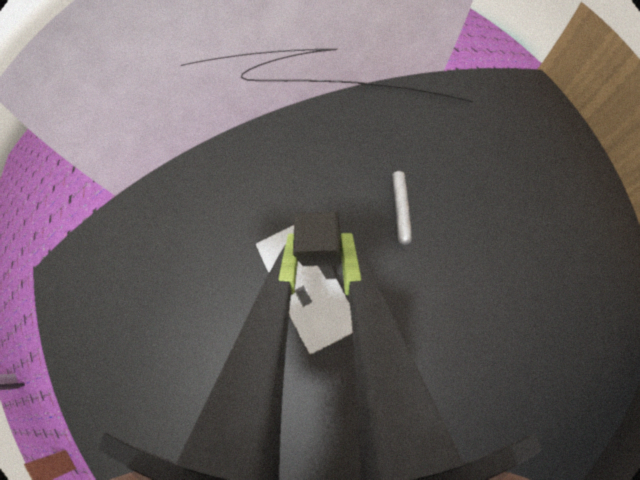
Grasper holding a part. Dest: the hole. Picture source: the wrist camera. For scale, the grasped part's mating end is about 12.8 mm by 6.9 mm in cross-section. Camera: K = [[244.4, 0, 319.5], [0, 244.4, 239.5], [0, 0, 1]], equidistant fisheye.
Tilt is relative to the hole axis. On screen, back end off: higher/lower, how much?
Higher, 3.2°

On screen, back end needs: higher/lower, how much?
Lower, 3.2°

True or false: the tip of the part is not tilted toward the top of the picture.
True

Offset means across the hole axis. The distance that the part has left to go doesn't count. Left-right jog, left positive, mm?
19.2 mm

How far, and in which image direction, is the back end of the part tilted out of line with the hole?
7.7° to the left

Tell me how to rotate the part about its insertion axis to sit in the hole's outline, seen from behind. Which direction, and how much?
Counterclockwise, 27.4 degrees

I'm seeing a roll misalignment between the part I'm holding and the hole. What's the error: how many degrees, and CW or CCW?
27.4° CW

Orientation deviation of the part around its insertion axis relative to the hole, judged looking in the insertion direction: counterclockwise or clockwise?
clockwise

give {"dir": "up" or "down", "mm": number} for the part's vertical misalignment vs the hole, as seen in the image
{"dir": "up", "mm": 16.8}
